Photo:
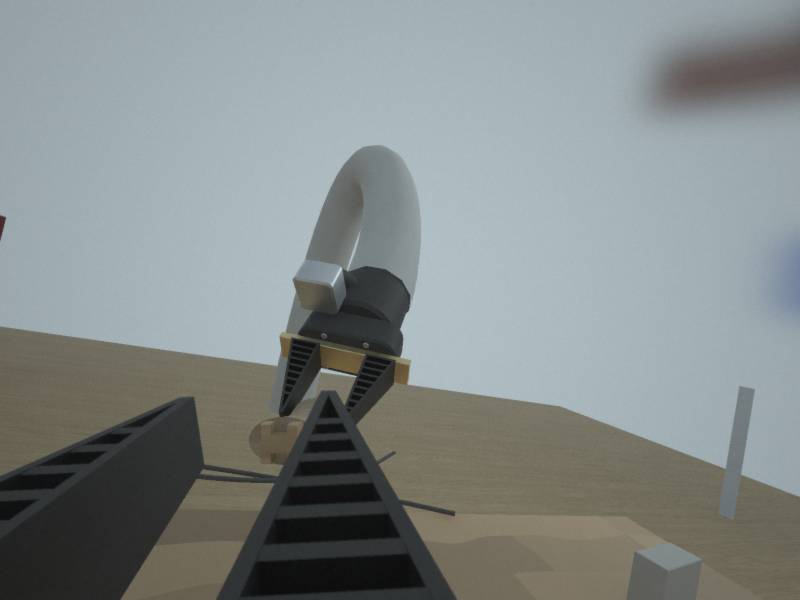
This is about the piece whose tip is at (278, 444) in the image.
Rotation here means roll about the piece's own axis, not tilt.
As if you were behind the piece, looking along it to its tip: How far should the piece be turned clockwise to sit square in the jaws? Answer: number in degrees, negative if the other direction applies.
-12

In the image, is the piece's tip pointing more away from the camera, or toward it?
toward
